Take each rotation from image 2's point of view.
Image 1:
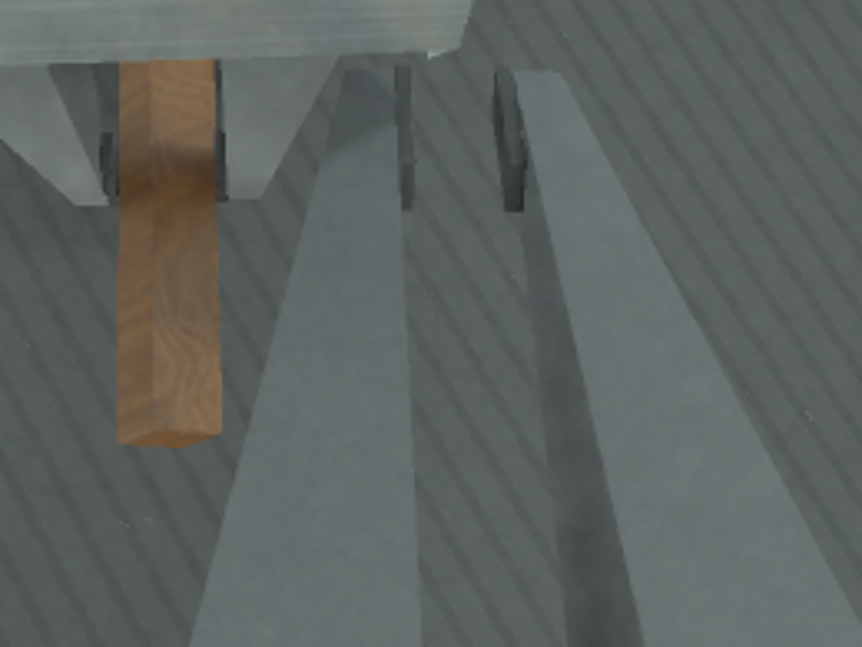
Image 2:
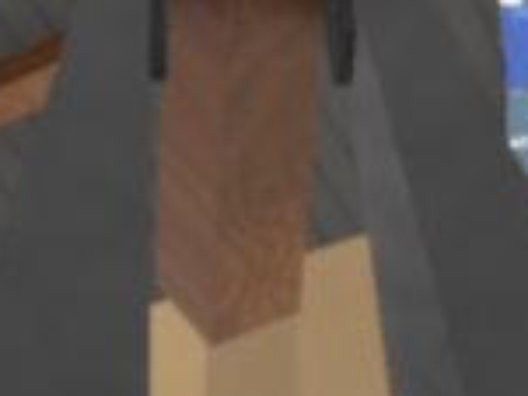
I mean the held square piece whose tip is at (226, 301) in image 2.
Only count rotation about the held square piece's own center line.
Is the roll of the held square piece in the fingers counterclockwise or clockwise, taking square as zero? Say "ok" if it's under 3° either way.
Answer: Counterclockwise
